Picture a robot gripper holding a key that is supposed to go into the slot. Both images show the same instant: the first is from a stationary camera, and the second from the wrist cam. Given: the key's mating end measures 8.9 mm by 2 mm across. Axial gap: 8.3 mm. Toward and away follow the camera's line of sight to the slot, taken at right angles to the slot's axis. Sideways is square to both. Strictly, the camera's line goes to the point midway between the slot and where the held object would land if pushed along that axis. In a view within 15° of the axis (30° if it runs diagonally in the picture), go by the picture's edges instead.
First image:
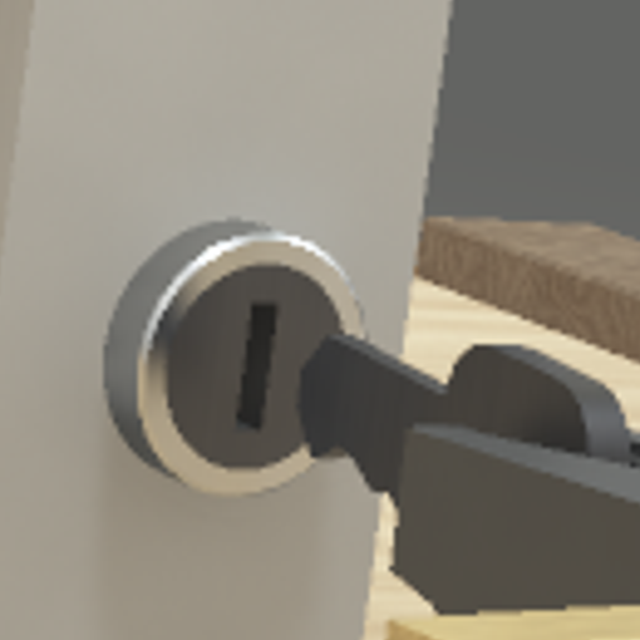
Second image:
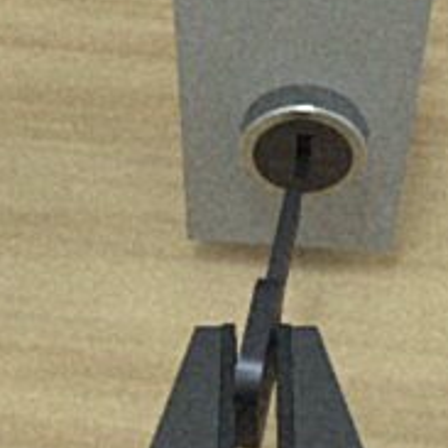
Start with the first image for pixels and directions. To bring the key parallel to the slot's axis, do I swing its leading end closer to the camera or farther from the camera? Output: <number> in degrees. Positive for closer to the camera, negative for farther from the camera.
+5

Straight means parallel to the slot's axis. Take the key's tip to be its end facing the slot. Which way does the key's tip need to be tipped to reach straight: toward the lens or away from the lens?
Toward the lens, by 5°.

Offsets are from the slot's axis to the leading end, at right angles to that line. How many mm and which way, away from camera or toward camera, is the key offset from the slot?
1 mm toward the camera.

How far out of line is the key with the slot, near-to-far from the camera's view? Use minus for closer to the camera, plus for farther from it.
-1 mm

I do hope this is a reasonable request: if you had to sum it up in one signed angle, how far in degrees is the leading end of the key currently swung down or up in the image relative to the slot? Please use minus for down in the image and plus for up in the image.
+3°

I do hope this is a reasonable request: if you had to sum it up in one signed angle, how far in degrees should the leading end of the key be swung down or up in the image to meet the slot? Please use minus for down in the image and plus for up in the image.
-3°

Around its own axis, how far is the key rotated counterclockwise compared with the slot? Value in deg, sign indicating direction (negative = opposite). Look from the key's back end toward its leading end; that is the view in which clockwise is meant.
+1
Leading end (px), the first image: [311, 388]
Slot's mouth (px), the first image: [256, 367]
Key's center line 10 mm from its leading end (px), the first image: [378, 425]
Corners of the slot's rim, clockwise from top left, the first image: [251, 302], [278, 303], [260, 431], [234, 430]
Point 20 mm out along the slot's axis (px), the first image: [414, 435]
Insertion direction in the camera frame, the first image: [-0.50, -0.14, 0.85]
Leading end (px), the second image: [295, 195]
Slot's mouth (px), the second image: [302, 157]
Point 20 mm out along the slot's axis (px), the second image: [295, 259]
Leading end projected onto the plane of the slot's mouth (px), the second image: [297, 154]
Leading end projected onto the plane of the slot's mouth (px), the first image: [248, 360]
